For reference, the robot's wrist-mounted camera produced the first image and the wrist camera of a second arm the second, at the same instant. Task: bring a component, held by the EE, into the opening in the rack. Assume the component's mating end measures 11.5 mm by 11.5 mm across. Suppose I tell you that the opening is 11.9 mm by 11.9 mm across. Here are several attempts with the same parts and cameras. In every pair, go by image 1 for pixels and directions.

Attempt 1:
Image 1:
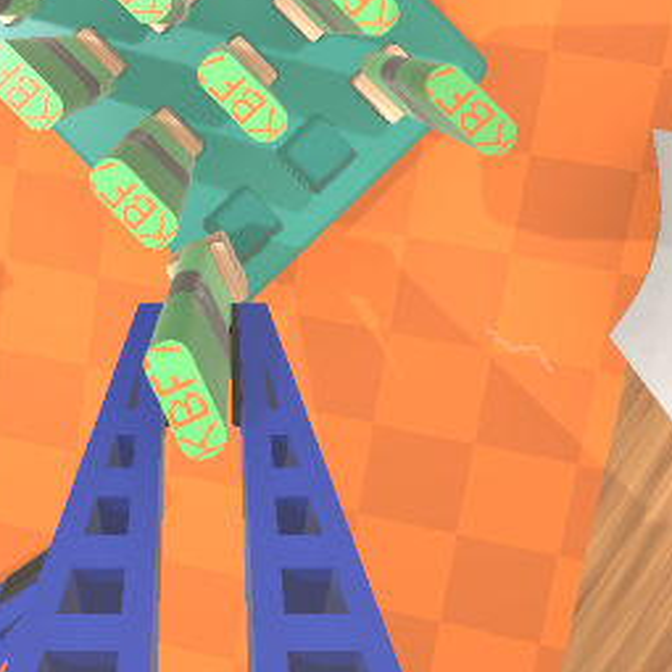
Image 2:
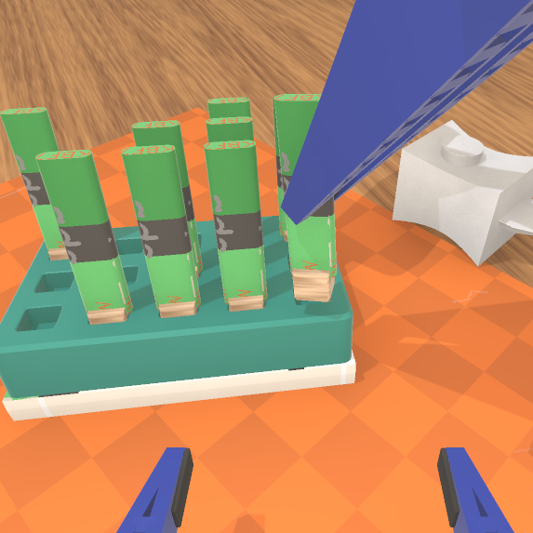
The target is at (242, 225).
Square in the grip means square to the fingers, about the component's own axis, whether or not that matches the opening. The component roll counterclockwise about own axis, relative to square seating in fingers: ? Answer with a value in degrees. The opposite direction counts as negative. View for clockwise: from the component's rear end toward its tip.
26

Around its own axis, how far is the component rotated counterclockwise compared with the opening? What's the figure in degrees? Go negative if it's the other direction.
-19
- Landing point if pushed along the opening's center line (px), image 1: (210, 257)

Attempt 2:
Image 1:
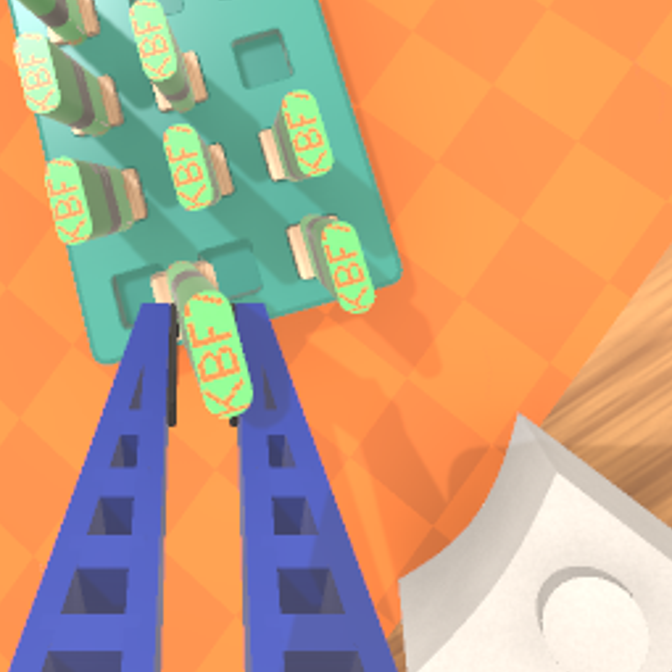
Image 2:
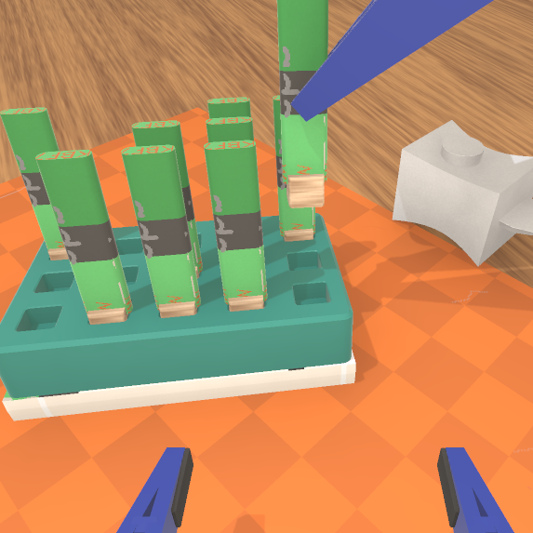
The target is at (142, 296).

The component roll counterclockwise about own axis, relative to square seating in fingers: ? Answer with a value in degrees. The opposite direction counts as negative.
15

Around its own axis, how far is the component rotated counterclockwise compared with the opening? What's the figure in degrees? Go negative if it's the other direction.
-1
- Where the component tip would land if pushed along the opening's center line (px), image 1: (194, 281)

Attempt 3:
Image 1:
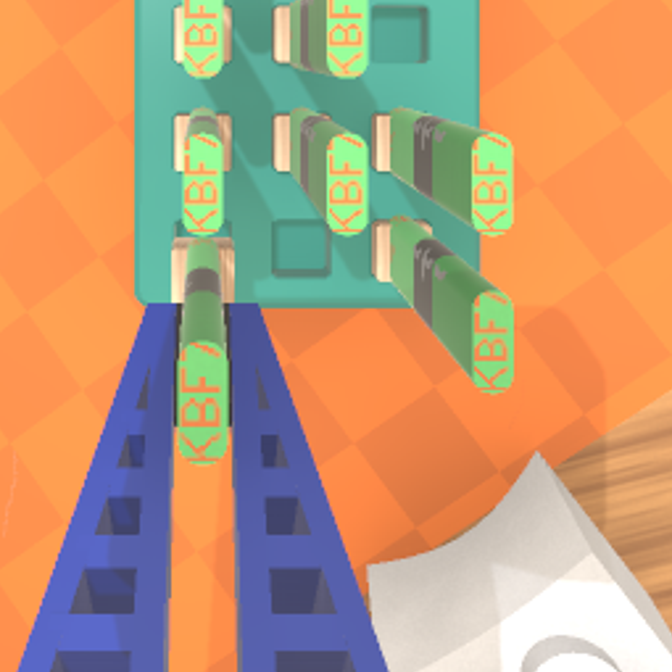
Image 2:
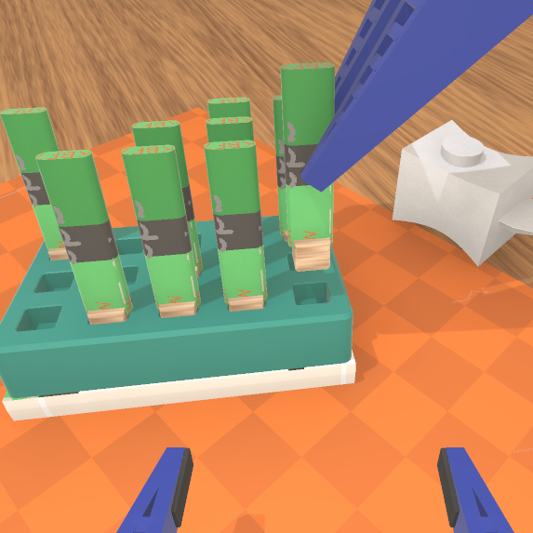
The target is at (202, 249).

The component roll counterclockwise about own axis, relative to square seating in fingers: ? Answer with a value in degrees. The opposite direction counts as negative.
0

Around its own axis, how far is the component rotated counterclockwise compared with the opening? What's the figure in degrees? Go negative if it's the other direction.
0
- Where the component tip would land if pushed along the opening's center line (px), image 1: (202, 249)

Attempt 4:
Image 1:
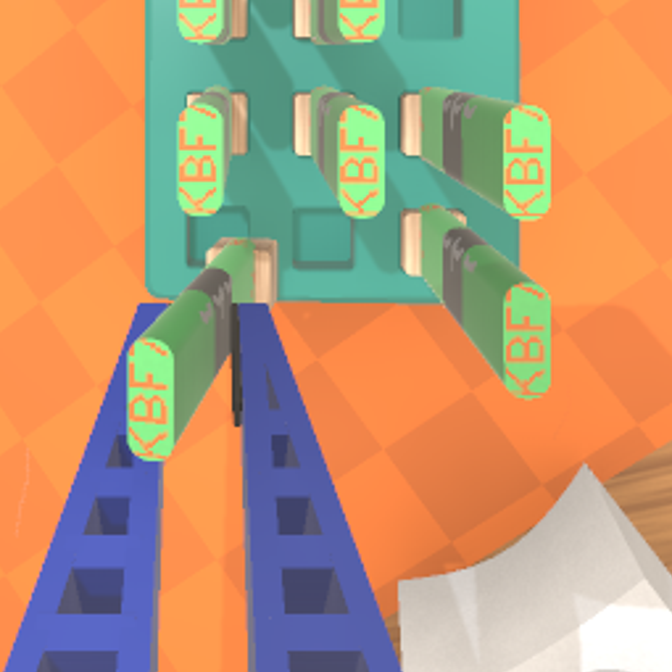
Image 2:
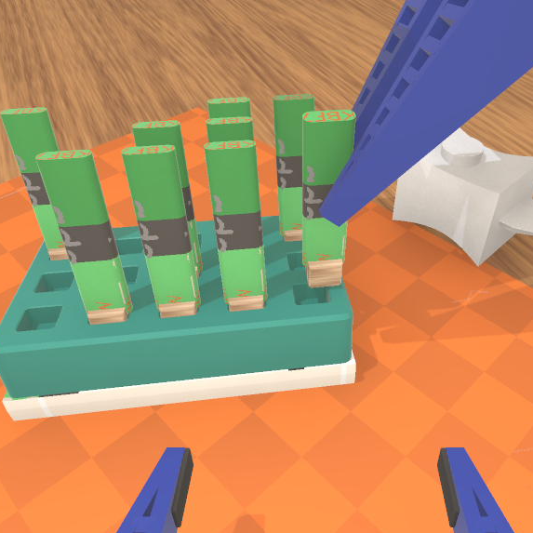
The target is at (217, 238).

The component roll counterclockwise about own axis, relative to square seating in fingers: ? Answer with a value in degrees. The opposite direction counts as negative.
0

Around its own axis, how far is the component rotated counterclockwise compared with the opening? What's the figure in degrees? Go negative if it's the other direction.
0
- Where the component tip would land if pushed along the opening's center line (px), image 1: (249, 263)

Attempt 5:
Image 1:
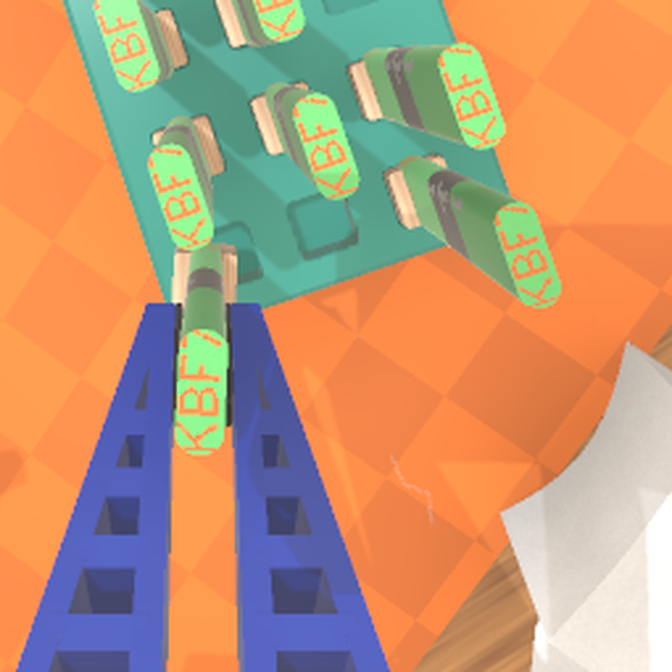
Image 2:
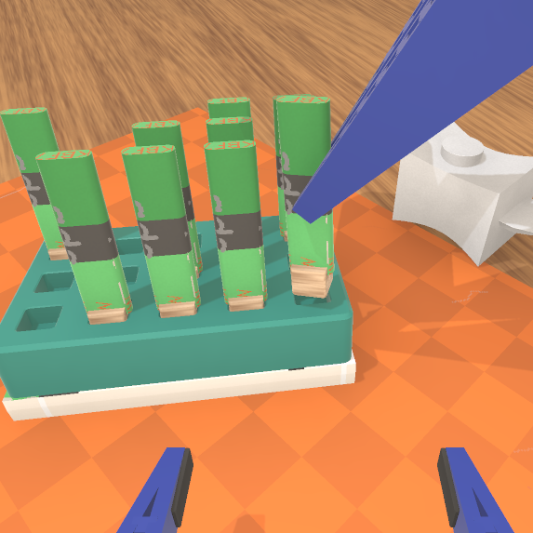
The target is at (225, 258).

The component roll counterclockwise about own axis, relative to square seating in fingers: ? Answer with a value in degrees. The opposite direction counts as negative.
-3

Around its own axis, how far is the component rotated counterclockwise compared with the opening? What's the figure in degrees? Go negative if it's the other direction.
-22
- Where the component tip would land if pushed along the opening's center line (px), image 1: (205, 265)

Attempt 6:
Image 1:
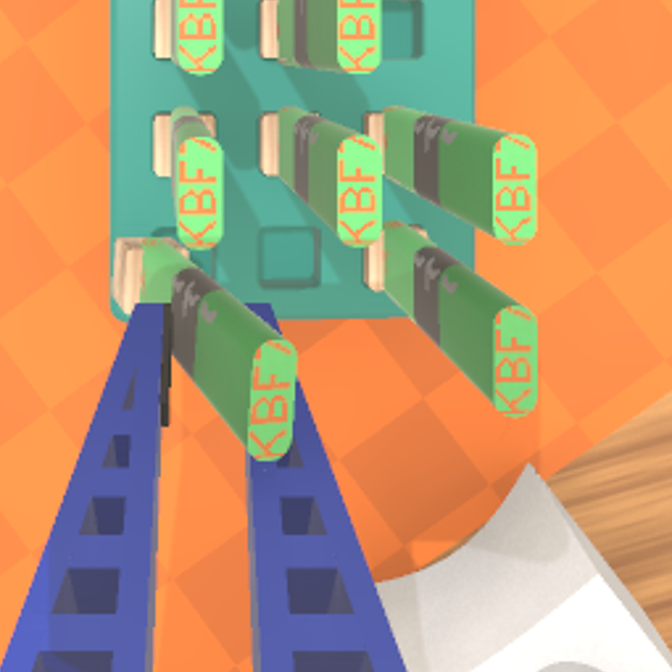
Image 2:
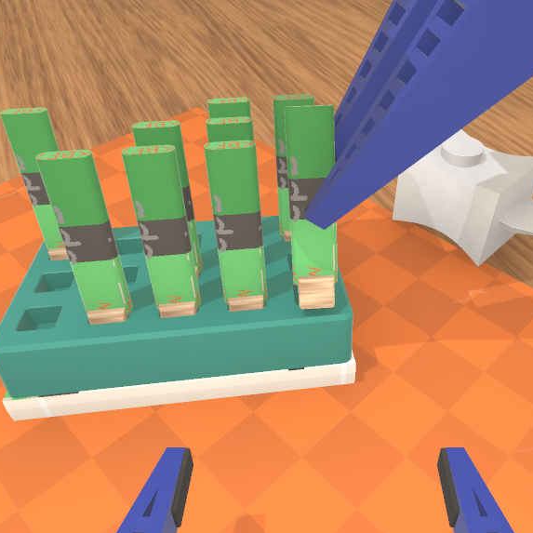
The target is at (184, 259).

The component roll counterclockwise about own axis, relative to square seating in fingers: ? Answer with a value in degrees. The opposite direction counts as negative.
-4

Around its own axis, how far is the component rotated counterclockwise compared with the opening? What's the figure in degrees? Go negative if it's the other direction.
-4
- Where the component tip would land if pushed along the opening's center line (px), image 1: (142, 263)
